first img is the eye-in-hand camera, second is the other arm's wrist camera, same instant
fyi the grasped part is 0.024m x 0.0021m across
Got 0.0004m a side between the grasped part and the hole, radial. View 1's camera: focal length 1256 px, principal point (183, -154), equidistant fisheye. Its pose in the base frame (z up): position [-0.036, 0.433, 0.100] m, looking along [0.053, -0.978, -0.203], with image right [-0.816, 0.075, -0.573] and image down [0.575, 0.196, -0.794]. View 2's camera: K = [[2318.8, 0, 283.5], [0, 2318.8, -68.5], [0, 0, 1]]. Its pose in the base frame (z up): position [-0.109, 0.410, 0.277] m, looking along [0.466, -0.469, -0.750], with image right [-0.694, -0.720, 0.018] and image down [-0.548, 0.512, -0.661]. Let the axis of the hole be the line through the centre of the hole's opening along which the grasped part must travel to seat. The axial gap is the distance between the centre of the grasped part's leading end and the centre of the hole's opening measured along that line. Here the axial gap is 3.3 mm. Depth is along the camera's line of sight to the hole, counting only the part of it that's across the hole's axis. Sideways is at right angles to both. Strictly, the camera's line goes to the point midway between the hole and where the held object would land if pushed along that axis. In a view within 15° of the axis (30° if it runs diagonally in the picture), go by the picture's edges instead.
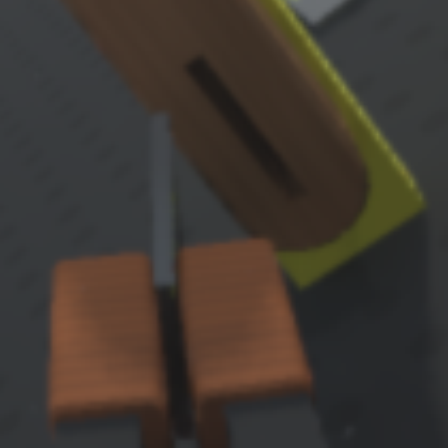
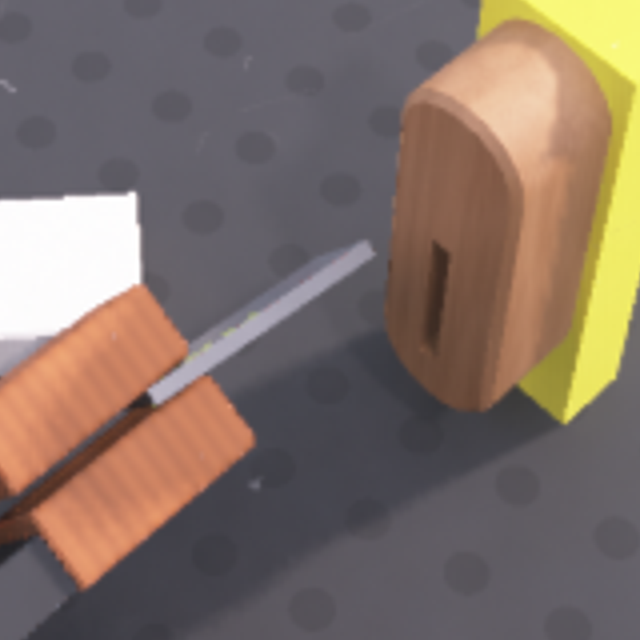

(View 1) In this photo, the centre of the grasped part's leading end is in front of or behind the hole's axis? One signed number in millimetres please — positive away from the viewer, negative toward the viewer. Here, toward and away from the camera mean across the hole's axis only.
4.2
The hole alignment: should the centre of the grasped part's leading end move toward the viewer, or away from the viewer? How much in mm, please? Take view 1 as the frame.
4.2 mm toward
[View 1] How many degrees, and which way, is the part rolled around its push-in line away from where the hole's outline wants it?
29.6° clockwise.
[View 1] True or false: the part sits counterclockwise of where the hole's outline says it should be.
False.
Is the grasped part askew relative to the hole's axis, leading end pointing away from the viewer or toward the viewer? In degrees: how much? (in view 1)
9.2° toward
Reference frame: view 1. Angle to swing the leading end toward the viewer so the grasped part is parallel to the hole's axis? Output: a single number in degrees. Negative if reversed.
-9.2
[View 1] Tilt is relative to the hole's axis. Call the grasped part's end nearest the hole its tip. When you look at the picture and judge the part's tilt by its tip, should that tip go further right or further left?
The tip should go further left.
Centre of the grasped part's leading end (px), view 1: (169, 190)
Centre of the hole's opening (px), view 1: (247, 131)
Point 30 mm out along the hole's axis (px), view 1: (282, 245)
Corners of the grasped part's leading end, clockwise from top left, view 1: (151, 113), (168, 112), (185, 261), (170, 262)
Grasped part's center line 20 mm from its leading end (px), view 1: (172, 294)
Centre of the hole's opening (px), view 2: (434, 302)
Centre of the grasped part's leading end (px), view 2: (346, 255)
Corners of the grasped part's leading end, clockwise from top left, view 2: (318, 256), (367, 239), (376, 253), (326, 270)
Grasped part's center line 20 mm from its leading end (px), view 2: (215, 345)
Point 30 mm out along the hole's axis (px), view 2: (257, 454)
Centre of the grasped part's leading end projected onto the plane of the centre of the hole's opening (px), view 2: (364, 239)
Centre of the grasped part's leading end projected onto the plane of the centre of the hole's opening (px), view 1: (167, 179)
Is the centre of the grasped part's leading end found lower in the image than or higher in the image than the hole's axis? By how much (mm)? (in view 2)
11.4 mm higher
